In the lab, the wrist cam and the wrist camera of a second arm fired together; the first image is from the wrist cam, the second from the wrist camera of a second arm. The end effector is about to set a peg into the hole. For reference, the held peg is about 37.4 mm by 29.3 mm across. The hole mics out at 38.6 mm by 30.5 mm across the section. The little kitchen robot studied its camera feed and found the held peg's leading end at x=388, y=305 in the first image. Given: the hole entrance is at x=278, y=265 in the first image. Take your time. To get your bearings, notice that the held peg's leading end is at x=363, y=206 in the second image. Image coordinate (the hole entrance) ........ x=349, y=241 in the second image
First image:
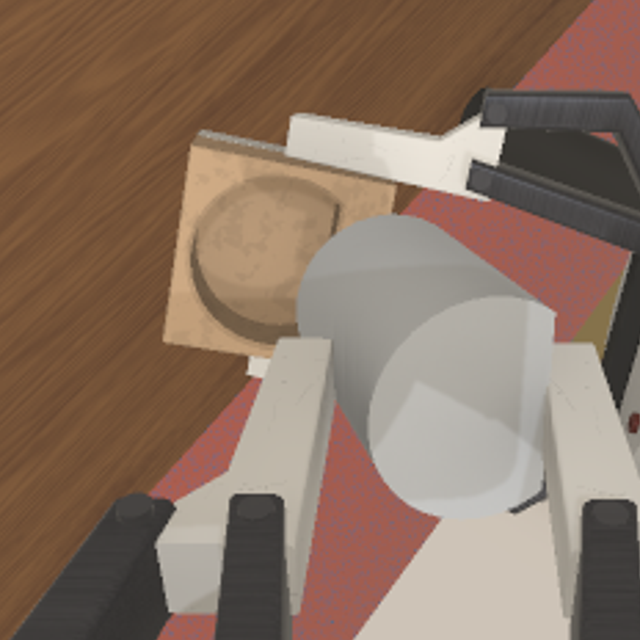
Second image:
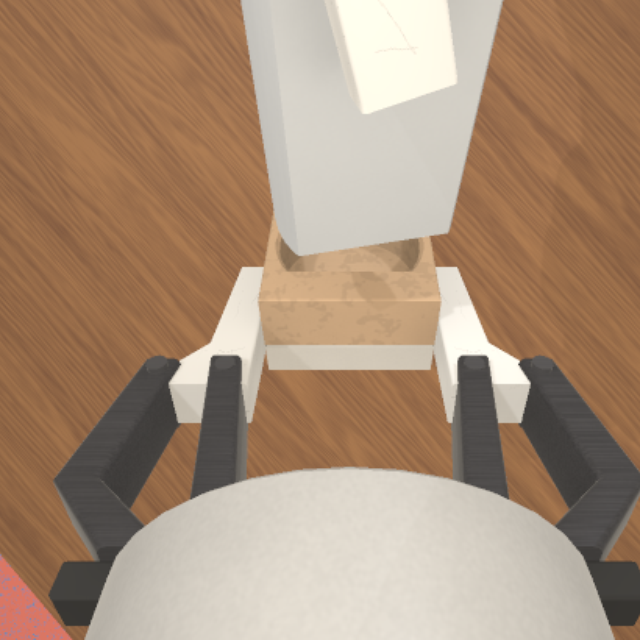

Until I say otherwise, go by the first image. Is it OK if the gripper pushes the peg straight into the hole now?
Not yet. Swing the peg's back end 10.8 degrees left and 2.2 degrees up in the image, pivoting on its leading end. Twist it 11.4 degrees clockwise, as seen from its back end. Move the peg 21.8 mm left and 2.0 mm up in the image. Then slide it straight in.
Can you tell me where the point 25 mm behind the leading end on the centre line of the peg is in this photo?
x=428, y=349
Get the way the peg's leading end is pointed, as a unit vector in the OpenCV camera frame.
[-0.34, -0.35, 0.87]
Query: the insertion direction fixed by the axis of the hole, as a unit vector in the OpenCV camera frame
[-0.16, -0.33, 0.93]
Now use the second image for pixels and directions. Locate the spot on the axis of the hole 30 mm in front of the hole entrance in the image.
x=349, y=144
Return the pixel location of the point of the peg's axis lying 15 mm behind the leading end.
x=365, y=151
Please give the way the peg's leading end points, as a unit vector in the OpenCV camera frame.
[0.00, 0.60, 0.80]
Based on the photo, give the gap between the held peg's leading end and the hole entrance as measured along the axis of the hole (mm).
27.8 mm
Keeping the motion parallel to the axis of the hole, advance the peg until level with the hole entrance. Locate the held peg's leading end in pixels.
x=361, y=298
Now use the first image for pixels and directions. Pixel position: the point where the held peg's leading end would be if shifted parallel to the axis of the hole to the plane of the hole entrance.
x=376, y=269
